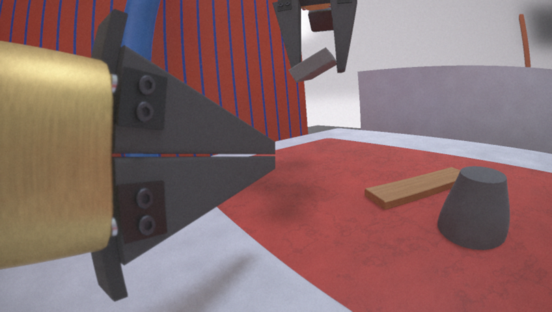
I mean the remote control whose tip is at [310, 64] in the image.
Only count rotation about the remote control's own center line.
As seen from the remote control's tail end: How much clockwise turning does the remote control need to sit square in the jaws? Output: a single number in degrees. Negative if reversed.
-26.0
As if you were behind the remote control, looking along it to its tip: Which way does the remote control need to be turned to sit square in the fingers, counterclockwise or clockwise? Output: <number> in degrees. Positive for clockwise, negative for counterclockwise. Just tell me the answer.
-26.0
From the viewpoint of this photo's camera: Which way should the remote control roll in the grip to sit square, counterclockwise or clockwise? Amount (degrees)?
Clockwise, 26.0°
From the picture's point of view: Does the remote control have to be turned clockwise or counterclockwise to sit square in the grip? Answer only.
Clockwise
